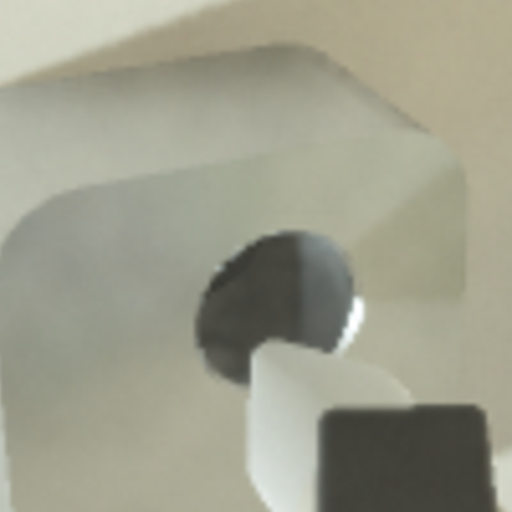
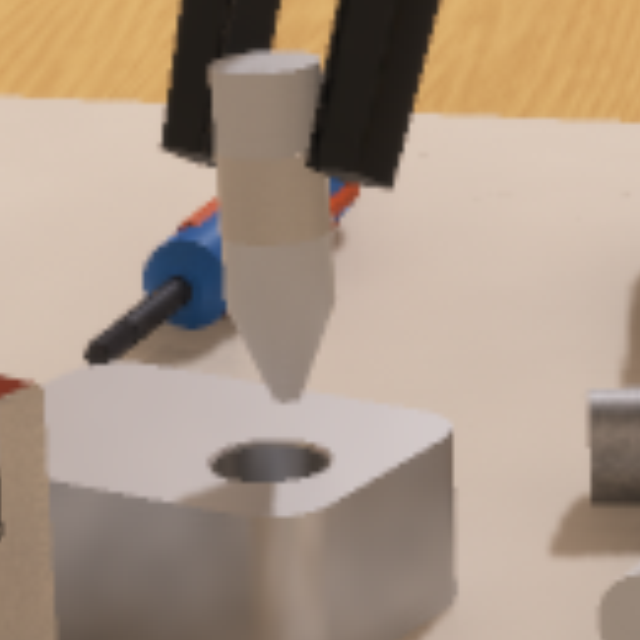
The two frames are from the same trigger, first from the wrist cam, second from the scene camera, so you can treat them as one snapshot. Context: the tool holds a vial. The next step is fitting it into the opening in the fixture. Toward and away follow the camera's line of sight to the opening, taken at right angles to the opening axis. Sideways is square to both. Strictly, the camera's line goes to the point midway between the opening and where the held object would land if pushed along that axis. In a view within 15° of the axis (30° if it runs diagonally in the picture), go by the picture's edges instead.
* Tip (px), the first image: [270, 358]
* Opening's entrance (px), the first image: [280, 315]
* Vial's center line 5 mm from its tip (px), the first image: [295, 390]
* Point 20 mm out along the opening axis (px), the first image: [391, 431]
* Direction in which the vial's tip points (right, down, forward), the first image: [-0.41, -0.53, 0.75]
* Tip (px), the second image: [287, 398]
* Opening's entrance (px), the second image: [269, 460]
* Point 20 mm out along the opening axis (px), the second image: [263, 302]
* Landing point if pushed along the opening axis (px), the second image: [289, 451]
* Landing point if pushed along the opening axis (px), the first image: [237, 321]
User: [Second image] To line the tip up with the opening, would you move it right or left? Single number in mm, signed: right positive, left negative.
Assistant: -2.4
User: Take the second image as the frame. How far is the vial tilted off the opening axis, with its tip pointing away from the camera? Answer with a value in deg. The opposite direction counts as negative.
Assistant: -4
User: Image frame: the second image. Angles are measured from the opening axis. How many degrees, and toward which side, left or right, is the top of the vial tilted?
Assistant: 2 degrees, left
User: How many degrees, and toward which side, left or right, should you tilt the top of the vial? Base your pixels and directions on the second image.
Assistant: 2 degrees, right
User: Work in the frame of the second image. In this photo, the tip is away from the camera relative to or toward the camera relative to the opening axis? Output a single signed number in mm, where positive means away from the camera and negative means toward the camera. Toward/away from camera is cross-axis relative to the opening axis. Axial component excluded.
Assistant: 3.0
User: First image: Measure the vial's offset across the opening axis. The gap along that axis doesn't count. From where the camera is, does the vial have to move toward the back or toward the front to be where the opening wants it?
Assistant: back
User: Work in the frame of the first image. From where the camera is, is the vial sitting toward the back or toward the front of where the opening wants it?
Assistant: front
